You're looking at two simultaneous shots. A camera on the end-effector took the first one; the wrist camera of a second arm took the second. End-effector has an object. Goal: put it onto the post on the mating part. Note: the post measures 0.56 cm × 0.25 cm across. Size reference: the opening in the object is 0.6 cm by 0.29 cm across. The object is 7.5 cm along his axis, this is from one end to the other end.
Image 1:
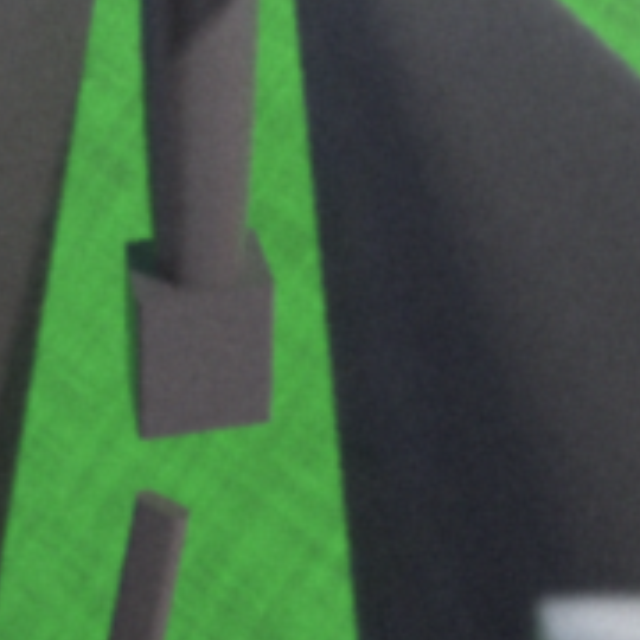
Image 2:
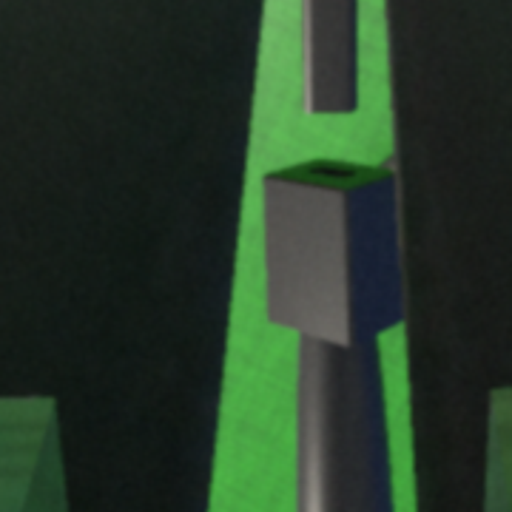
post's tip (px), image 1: [163, 503]
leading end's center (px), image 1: [197, 399]
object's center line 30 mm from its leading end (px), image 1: [198, 111]
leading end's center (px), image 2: [331, 172]
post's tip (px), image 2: [330, 108]
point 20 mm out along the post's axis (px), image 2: [331, 284]
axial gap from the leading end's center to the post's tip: 8.9 mm
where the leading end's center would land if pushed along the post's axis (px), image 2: [331, 94]
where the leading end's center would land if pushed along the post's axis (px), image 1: [179, 490]

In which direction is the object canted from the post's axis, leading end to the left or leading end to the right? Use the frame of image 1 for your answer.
right

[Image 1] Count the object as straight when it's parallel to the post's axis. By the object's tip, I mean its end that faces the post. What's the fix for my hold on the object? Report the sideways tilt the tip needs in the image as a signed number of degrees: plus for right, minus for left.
-9.4°

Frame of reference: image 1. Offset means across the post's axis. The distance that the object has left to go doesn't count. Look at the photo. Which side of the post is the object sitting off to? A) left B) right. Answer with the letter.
B

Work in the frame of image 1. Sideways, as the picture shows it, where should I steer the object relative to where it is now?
Further left

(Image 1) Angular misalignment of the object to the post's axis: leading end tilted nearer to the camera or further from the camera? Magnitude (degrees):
further, 15.1°

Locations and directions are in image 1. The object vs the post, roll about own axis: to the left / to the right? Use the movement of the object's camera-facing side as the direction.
right

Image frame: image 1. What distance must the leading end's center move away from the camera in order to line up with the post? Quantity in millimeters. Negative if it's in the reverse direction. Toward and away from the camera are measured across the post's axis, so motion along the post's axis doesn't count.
-2.7

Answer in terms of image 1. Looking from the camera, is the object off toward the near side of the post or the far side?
Far side
